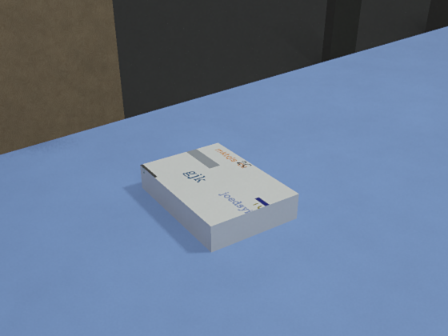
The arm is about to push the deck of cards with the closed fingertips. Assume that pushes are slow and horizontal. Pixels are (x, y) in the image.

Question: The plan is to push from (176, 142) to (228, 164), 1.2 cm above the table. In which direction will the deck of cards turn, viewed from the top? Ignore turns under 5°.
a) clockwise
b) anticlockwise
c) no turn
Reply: a
